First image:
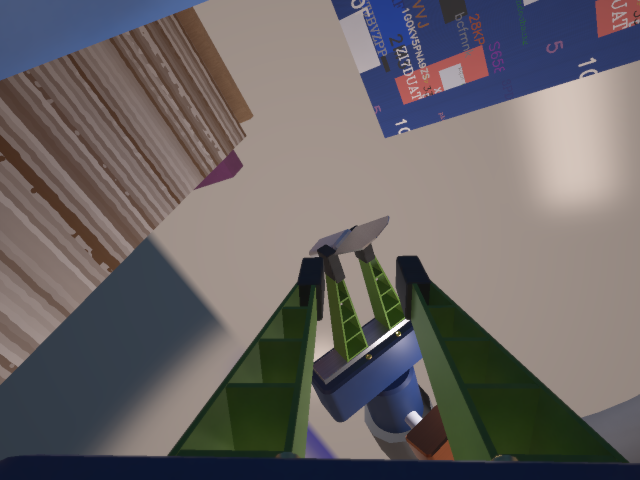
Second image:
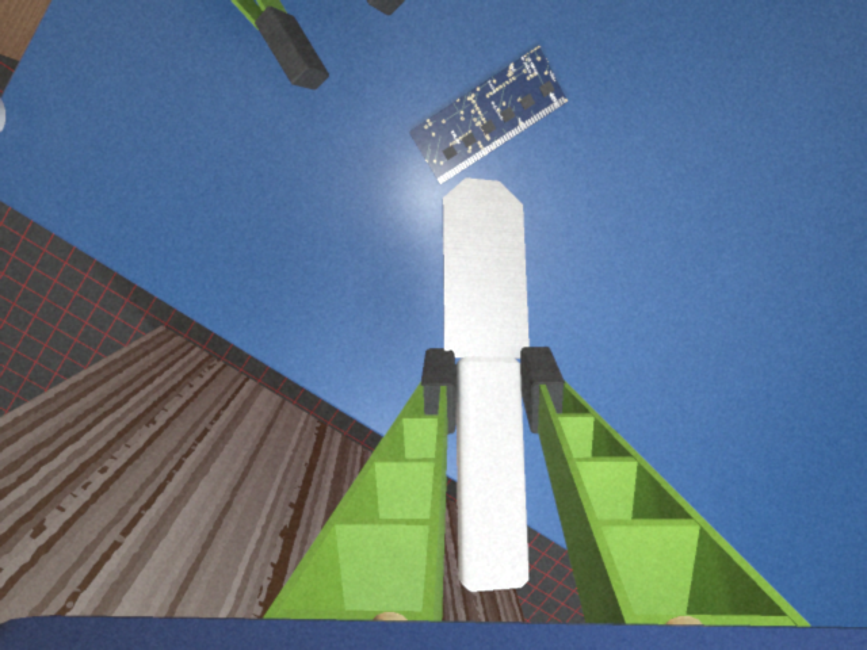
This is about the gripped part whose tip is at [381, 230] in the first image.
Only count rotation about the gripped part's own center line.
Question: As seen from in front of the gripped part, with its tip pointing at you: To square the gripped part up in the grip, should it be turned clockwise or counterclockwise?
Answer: Clockwise

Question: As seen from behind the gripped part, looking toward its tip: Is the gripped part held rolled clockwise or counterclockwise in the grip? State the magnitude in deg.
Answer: Clockwise, 16.8°
